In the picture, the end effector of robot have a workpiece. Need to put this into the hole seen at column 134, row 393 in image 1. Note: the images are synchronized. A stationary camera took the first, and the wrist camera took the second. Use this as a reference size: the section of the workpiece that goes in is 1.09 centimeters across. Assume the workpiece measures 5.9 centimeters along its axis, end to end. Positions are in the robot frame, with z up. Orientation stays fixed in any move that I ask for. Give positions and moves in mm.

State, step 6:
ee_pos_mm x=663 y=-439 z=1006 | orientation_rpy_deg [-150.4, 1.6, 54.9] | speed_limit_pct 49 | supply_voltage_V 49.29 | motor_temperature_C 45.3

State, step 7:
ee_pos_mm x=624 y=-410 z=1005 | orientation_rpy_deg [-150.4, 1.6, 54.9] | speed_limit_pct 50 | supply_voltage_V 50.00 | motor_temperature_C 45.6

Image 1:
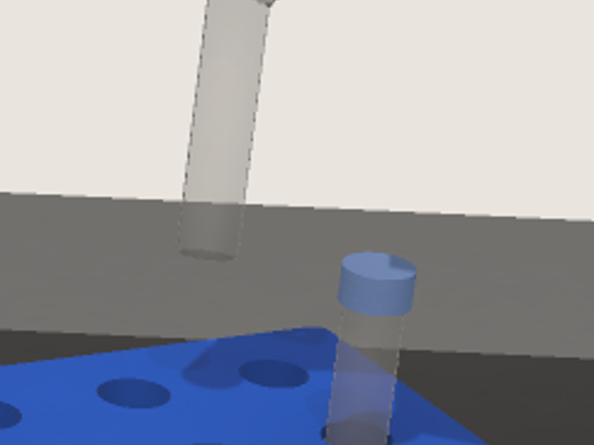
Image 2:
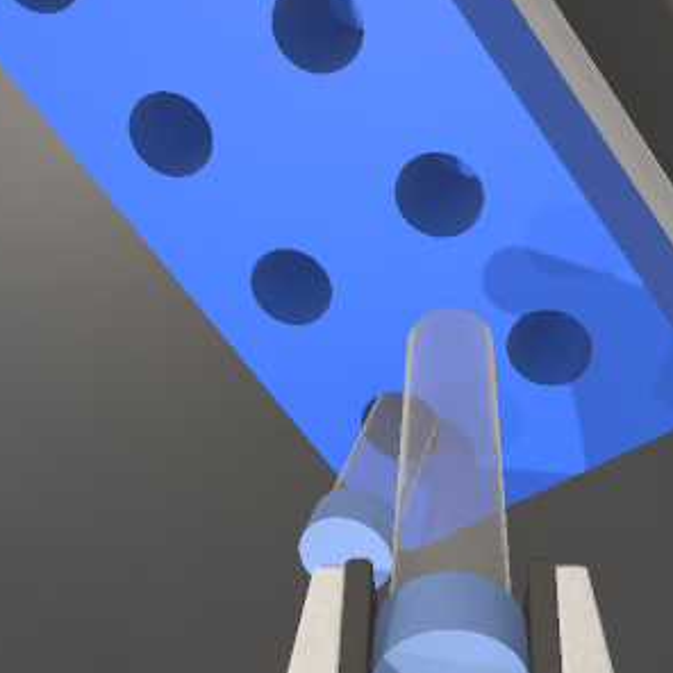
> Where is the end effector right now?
x=624 y=-410 z=1005

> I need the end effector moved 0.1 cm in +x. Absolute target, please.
x=625 y=-410 z=1005
